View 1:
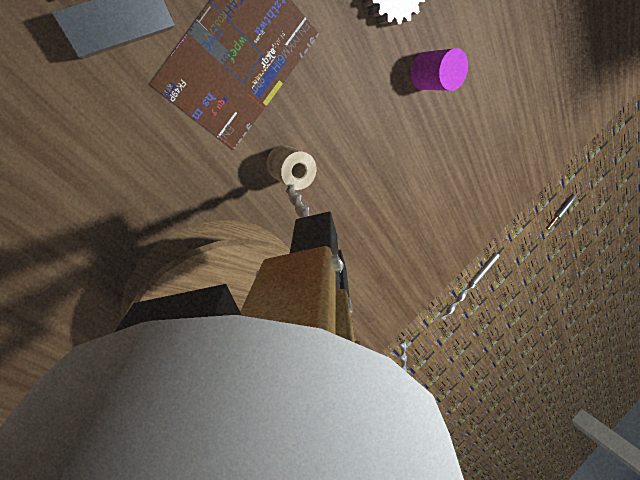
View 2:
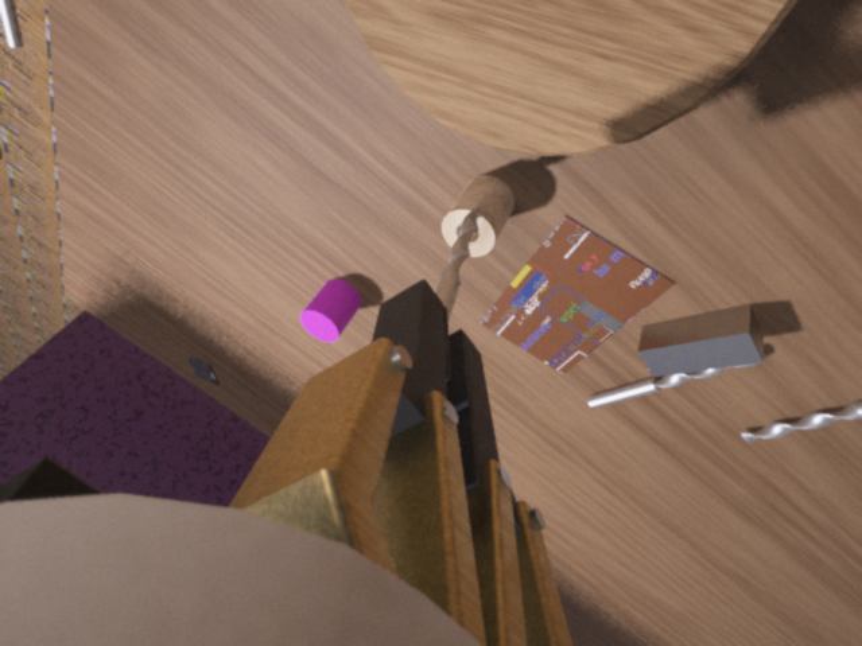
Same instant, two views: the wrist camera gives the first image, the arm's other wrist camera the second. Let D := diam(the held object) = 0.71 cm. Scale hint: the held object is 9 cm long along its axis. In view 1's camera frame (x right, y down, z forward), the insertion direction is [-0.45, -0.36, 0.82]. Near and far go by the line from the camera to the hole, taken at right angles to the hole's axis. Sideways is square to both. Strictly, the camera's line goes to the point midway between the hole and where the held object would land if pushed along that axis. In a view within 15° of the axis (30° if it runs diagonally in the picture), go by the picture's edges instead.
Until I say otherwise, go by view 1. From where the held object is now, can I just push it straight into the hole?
Not yet. Swing the held object's back end 10° toward the top of the picture and 7° further from the camera, pivoting on its leading end. Move the held object 11.5 mm toward the top of the picture. Then push it straight in.
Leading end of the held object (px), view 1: (290, 188)
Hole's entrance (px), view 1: (299, 171)
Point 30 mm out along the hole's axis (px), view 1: (322, 182)
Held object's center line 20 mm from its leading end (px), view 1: (297, 200)
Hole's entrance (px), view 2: (467, 234)
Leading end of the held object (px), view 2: (475, 213)
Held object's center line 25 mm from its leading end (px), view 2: (462, 246)
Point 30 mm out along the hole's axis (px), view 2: (439, 281)
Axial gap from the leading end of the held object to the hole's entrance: 0.9 mm
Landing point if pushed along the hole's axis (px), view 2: (475, 212)
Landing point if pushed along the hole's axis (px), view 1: (289, 188)
